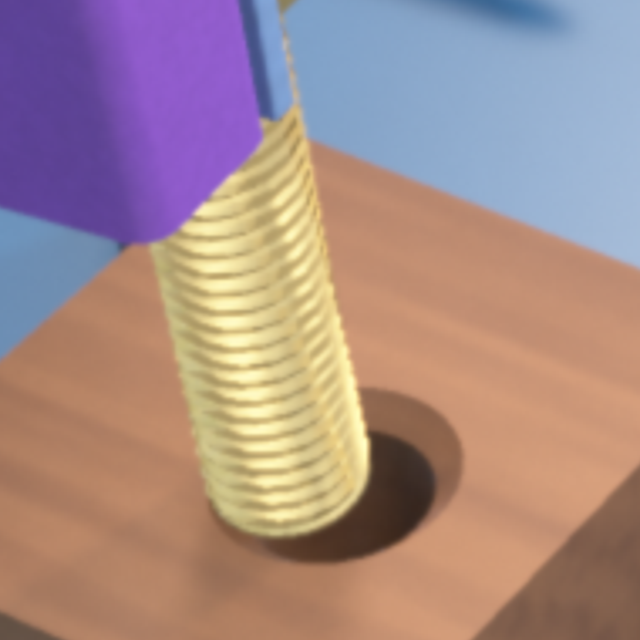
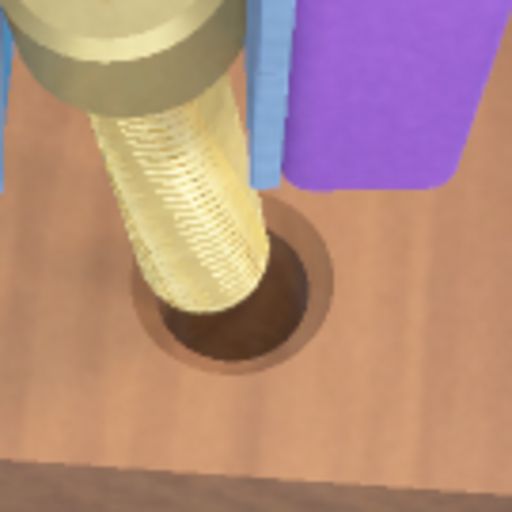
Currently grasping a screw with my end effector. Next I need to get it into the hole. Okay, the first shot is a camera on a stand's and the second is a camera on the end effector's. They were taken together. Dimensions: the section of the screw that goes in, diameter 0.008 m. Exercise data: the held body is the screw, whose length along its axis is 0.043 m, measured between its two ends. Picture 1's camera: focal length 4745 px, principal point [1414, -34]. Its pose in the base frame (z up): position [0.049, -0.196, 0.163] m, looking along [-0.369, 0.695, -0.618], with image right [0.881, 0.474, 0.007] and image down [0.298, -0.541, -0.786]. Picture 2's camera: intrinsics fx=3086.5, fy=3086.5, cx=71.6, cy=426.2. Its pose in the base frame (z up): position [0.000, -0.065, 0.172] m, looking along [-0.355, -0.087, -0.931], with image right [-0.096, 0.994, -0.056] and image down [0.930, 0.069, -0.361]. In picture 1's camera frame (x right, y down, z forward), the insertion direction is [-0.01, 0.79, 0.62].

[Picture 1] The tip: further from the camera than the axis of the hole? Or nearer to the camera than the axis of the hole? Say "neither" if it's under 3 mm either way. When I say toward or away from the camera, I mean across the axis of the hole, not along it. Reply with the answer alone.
neither
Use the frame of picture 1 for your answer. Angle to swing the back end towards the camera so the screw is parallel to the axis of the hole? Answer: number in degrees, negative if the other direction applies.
-6
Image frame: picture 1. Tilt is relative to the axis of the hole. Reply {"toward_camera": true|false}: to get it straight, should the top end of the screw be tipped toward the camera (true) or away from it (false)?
{"toward_camera": false}
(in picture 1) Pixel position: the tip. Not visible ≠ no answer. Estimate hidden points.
[289, 479]
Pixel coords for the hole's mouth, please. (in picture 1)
[335, 474]
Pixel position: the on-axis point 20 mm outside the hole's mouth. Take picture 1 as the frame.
[278, 164]
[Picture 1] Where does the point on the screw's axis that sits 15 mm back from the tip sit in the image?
[244, 272]
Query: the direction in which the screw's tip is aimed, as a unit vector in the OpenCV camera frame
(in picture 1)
[-0.03, 0.72, 0.70]
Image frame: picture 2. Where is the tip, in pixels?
[204, 255]
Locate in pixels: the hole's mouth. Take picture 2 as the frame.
[232, 281]
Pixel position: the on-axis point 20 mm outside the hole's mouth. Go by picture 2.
[229, 133]
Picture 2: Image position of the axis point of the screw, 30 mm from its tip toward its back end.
[145, 50]
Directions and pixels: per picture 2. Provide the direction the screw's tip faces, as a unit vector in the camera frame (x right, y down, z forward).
[0.14, 0.30, 0.94]
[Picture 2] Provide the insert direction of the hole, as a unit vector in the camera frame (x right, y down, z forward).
[0.06, 0.36, 0.93]
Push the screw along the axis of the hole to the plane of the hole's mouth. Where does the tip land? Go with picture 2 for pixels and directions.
[205, 258]
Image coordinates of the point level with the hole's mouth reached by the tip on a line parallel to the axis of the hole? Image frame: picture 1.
[290, 487]
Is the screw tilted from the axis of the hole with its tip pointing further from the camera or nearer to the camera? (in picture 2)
Further
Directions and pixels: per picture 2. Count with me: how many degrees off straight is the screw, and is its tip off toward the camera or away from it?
3 degrees, away from the camera.
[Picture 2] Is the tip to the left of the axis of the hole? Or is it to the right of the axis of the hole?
Left
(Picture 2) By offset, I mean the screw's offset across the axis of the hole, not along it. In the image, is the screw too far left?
Yes
